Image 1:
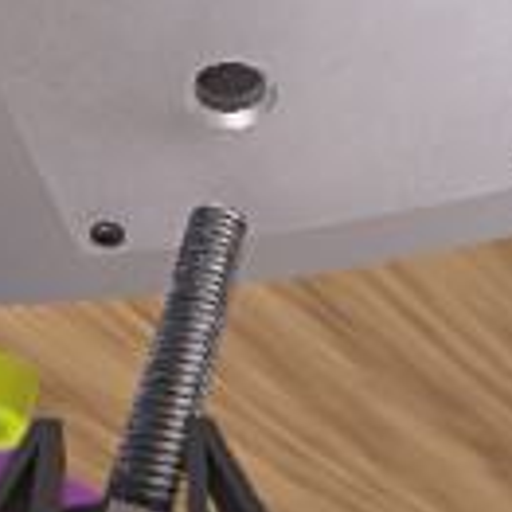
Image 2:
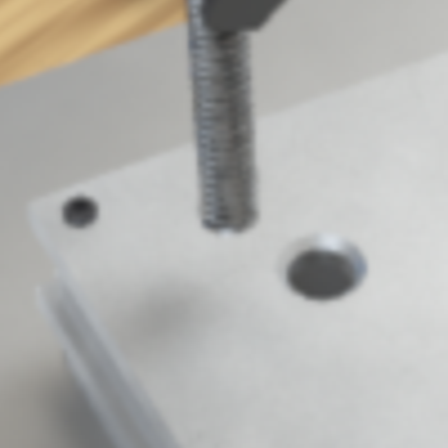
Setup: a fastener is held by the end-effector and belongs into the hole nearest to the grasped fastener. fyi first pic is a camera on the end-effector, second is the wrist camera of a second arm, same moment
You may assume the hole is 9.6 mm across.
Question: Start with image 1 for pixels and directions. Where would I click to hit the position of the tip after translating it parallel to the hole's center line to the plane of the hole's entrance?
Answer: (220, 158)
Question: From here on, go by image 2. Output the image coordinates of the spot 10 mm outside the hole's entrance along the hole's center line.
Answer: (323, 216)
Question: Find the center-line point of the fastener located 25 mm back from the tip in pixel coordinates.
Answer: (220, 61)
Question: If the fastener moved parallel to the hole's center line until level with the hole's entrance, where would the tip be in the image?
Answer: (230, 277)
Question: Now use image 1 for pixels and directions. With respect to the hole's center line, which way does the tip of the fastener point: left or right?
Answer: right
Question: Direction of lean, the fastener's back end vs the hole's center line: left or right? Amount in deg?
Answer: left, 10 deg
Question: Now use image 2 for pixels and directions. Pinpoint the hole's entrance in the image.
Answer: (321, 267)
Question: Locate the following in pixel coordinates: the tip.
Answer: (229, 219)
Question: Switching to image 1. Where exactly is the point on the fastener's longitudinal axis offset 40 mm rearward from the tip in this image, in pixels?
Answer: (145, 482)
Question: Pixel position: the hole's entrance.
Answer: (229, 95)
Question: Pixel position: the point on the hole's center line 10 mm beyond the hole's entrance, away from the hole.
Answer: (229, 150)
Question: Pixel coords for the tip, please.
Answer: (219, 220)
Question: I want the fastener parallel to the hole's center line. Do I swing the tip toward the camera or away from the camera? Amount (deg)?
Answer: 0 deg
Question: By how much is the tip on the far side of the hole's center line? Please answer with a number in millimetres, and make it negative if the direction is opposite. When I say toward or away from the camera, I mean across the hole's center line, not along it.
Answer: 12.5
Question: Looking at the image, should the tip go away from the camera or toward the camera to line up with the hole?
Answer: toward
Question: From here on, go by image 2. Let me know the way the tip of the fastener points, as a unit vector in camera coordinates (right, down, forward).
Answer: [0.05, 0.75, 0.66]
